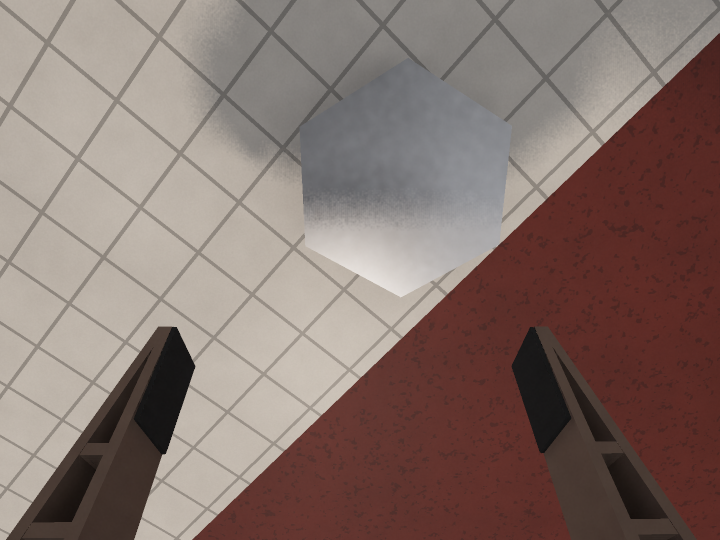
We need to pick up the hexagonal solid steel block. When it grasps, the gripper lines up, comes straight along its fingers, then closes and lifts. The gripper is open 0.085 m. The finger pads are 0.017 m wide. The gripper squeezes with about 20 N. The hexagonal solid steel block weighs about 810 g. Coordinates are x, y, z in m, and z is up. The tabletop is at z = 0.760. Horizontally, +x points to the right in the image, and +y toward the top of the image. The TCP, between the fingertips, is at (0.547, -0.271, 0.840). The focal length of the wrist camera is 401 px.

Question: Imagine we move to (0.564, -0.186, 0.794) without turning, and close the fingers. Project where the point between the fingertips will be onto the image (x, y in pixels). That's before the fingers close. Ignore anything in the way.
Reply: (409, 20)

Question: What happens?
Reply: The fingers miss it, and close on air.
